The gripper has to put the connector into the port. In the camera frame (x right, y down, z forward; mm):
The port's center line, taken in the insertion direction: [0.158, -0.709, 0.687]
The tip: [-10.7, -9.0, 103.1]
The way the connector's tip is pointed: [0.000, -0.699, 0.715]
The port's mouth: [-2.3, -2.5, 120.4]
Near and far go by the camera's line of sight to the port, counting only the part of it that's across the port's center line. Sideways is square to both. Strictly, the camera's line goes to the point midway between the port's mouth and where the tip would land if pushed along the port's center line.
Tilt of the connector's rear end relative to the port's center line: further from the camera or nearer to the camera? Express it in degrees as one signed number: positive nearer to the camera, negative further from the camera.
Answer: +4
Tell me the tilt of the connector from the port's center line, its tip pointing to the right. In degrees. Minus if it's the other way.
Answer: -8
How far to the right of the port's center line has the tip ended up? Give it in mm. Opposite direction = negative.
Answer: -11.1
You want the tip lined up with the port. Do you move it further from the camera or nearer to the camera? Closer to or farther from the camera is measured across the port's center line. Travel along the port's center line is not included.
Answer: Further
